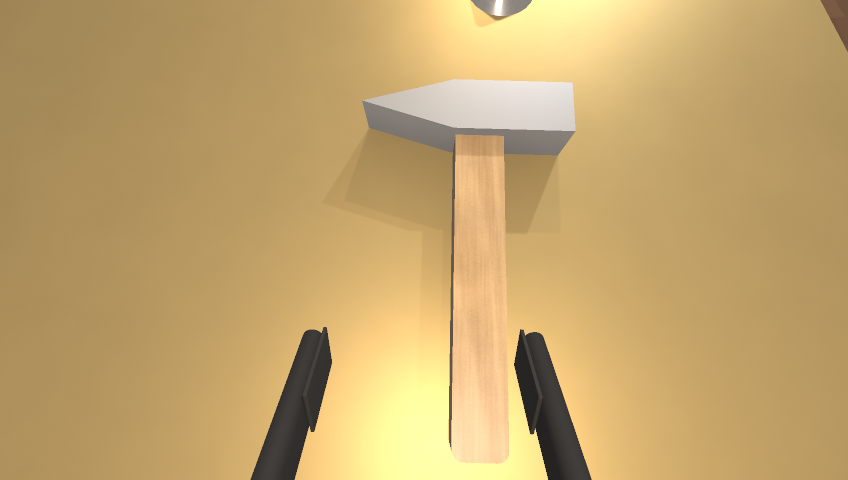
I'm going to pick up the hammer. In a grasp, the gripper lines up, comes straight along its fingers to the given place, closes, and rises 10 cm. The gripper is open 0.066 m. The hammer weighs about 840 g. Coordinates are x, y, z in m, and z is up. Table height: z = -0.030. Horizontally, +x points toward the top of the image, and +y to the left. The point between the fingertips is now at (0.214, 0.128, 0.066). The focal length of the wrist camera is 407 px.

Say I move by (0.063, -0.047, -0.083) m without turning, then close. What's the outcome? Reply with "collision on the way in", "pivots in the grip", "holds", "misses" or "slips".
pivots in the grip

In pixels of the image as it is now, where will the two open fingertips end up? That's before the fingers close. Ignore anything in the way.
(447, 231) and (559, 232)

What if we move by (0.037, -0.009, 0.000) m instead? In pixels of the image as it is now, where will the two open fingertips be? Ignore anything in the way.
(360, 244) and (536, 246)

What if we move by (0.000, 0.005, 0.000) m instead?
(314, 344) and (501, 347)

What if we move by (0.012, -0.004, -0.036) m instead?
(358, 315) and (506, 316)
